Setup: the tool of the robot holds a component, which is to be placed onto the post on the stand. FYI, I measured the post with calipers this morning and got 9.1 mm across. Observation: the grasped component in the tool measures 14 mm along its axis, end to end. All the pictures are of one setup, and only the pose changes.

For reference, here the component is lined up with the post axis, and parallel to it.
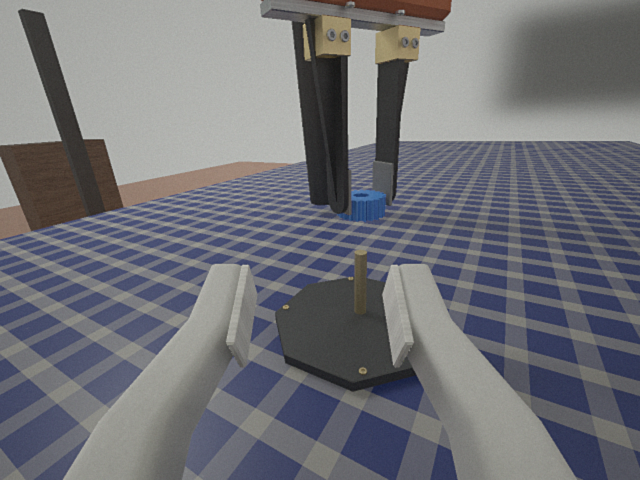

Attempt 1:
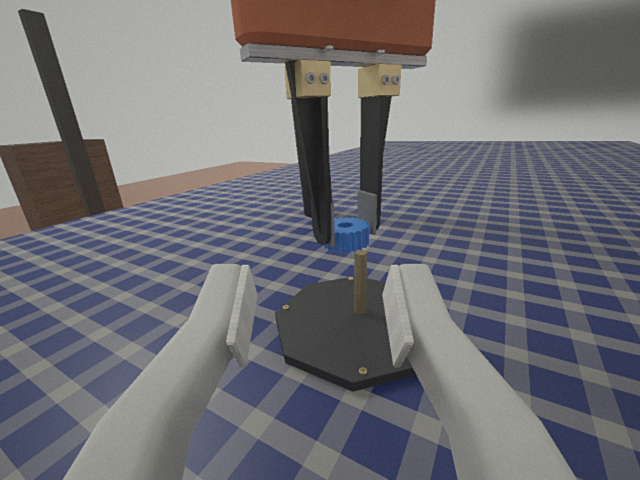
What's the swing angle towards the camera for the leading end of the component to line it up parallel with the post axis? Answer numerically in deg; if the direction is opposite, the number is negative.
1

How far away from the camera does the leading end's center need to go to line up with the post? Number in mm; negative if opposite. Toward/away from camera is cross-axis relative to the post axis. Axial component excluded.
6.1

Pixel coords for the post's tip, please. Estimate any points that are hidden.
(360, 252)

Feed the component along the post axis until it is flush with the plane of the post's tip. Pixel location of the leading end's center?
(346, 255)

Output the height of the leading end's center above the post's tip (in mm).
9.8 mm

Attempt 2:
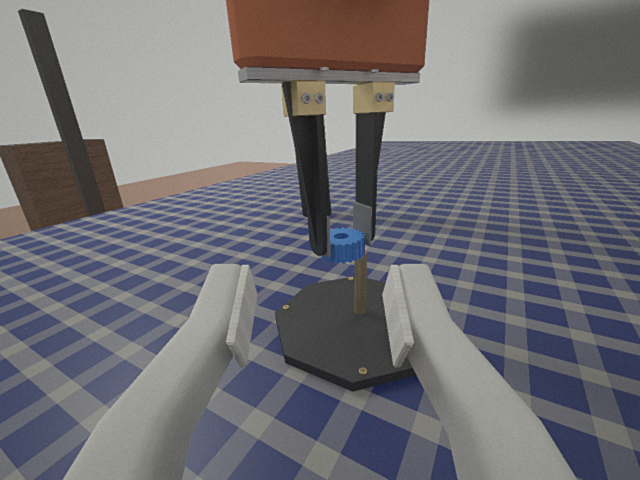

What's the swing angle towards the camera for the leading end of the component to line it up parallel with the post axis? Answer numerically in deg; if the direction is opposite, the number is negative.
1

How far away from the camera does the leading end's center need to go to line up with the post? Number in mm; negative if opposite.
3.7

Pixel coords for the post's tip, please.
(360, 252)

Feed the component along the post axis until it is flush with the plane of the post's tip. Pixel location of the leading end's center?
(342, 254)

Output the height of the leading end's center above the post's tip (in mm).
0.7 mm

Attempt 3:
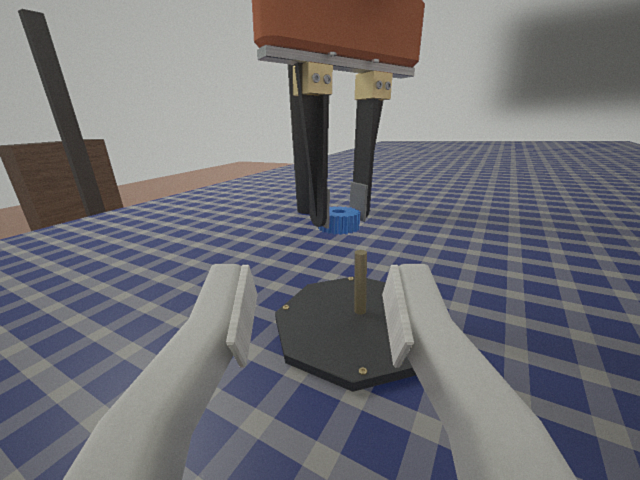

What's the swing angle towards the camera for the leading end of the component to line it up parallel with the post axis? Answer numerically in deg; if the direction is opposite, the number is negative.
-2

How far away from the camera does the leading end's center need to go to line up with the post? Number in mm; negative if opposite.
-21.3

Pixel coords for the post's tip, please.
(360, 252)

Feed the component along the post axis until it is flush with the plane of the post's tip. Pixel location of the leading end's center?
(338, 241)

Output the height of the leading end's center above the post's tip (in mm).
11.2 mm

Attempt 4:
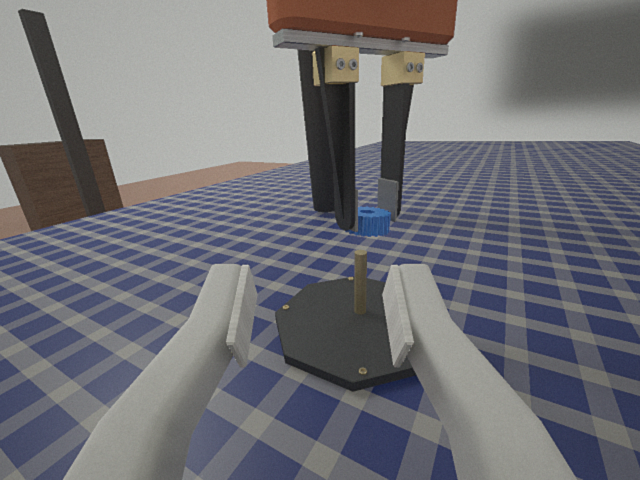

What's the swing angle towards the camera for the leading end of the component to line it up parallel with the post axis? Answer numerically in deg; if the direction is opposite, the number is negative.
-4

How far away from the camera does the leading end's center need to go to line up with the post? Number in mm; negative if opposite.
-2.2

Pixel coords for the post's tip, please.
(360, 252)

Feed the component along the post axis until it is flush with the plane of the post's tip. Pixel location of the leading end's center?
(365, 251)

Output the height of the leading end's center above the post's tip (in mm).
16.4 mm

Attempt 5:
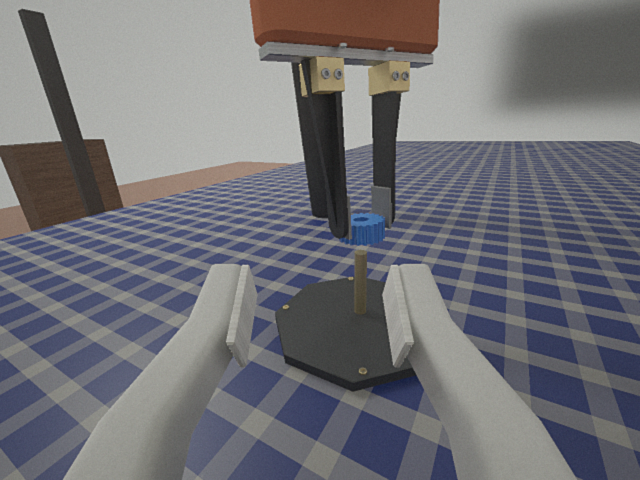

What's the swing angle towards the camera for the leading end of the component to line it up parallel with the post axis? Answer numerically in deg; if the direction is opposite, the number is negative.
-2

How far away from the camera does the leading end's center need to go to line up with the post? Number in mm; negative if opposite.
1.3

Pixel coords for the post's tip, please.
(360, 252)

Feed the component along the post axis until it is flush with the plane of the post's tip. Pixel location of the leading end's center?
(361, 252)

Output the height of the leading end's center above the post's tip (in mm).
11.9 mm
